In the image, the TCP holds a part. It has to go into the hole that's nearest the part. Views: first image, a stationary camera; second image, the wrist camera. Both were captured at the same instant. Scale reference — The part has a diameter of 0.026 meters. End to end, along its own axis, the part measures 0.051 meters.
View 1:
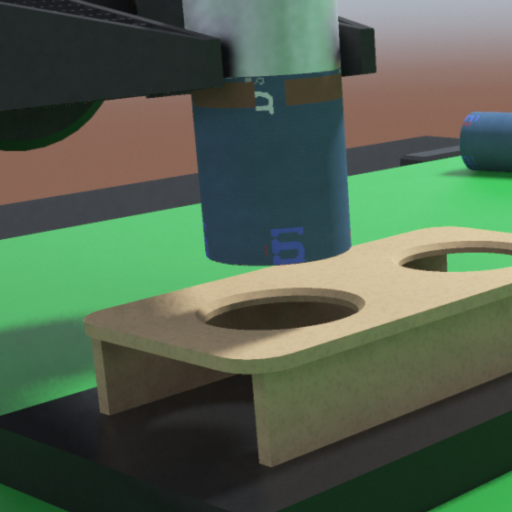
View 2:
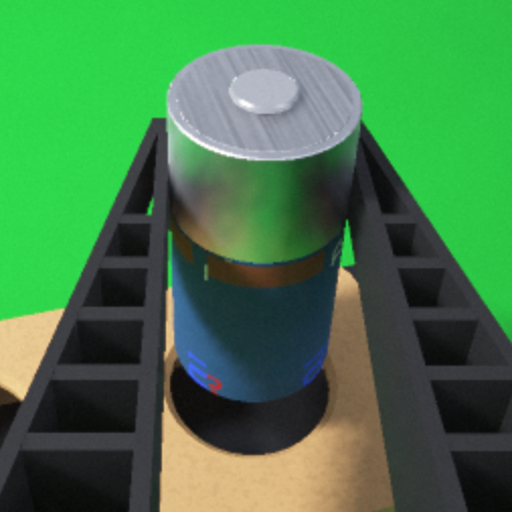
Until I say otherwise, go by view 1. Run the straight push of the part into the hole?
Yes. It's lined up and straight, so guide it straight in.
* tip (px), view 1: x=279, y=251
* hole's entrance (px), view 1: x=280, y=307
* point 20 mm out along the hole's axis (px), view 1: x=272, y=198
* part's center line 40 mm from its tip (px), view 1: x=261, y=21
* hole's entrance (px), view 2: x=249, y=378
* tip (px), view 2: x=250, y=336
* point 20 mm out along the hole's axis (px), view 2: x=253, y=302
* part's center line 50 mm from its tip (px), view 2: x=264, y=95
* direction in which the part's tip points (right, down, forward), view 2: [0.00, 0.79, 0.62]
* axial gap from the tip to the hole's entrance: 1.05 cm
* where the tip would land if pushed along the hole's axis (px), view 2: x=248, y=374
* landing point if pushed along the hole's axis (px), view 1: x=283, y=308
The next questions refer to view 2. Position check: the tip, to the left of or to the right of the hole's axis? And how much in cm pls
left, 0.02 cm
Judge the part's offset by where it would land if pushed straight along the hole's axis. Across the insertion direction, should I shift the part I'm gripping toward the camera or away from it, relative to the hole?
I should shift it toward the camera.
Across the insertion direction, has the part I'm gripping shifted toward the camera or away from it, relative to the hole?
It has shifted away from the camera.
